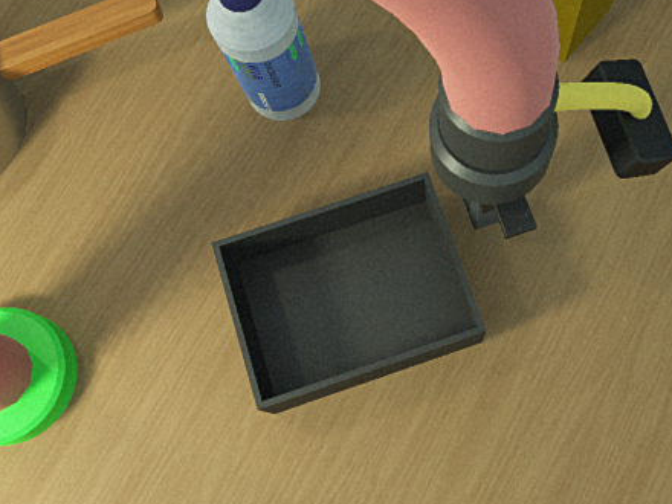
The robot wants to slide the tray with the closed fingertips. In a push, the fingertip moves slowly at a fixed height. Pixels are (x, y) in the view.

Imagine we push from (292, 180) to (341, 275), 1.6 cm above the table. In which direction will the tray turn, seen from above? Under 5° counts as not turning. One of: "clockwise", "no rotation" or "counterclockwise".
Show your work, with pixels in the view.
In the view, it goes mostly down.
The center of mass is at (352, 295).
The push's line passes through the center of mass.
Pushing down, through the center of mass, slides it with almost no turn.
Answer: no rotation
